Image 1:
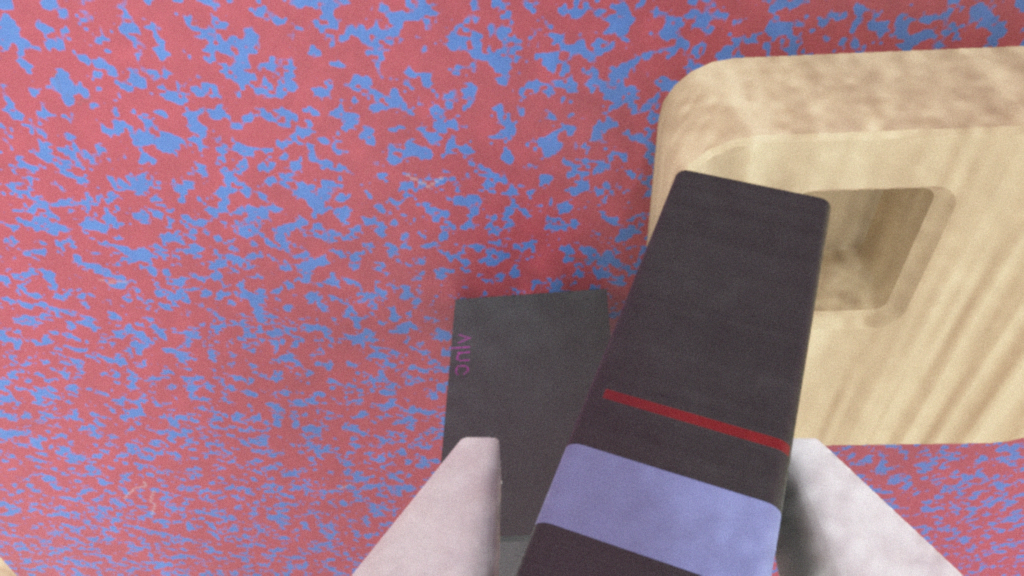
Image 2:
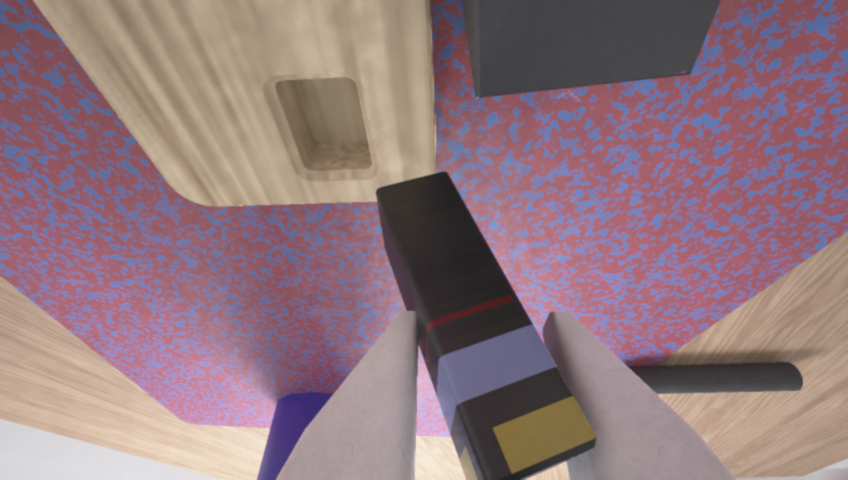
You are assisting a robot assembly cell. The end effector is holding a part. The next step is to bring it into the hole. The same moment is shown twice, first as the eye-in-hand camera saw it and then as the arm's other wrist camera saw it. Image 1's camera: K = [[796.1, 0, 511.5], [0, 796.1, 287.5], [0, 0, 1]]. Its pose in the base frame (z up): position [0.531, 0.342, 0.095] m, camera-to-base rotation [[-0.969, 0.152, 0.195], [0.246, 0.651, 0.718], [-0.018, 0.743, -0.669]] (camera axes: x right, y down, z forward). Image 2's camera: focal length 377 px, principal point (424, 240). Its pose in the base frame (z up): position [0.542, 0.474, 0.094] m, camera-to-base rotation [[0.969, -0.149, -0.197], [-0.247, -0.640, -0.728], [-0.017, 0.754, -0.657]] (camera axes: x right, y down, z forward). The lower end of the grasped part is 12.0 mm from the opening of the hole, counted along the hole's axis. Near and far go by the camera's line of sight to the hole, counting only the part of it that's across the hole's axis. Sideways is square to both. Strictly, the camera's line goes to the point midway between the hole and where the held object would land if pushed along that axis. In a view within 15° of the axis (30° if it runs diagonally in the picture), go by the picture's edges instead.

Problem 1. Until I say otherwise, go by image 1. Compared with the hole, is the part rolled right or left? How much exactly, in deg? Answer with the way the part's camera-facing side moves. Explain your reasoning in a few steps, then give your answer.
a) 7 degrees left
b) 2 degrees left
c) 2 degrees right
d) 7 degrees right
Across its leading end, its midline runs from (672, 244) to (799, 273)
Matched to the hole, that would run from (672, 245) to (799, 271)
So it's rolled about 2° right
So: c

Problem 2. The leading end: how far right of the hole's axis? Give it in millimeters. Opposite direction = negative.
-12.7

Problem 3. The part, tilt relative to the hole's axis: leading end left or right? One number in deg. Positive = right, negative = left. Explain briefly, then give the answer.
Leading end at (734, 258)
30 mm back along its center line: (677, 464)
If it were straight, that would be at (790, 494)
The difference has a component of 95.0 px left
At about 11.08 px/mm, that's 95.0 / 11.08 = 8.6 mm
Its rear end leans asin(8.6 / 30) = 17° that way, so its leading end points right
So: 17

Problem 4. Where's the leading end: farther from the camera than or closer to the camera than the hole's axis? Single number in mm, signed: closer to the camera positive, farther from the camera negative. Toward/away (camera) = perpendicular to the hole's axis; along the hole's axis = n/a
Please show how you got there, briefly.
Image 1: leading end at (734, 258), hole at (847, 265)
Image 2: leading end at (413, 211), hole at (326, 133)
Let g be the gap along the axis, d the offset away from image 1's camera, and s the offset to the right in image 1
s ≈ -12.7 mm
In image 1 it looks -4.7 mm out along the axis: 0.77 g + 0.64 d + 0.04 s = -4.7
In image 2 it looks 9.6 mm out along the axis: 0.59 g - 0.51 d + 0.63 s = 9.6
Solving: g = 11.8 mm, d = -20.8 mm
So: 20.8

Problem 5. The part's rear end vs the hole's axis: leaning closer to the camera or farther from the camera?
closer

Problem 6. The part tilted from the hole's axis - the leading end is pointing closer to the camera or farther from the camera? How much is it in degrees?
farther, 12 degrees
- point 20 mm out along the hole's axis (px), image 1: (891, 384)
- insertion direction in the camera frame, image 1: [0.02, -0.74, 0.67]
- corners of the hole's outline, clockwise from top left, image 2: (269, 85), (353, 81), (372, 173), (304, 175)
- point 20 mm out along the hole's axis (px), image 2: (307, 191)
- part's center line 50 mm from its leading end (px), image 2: (509, 429)
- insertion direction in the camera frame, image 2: [0.02, -0.75, 0.66]
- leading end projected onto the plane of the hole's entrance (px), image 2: (414, 179)
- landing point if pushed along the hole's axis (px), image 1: (718, 190)
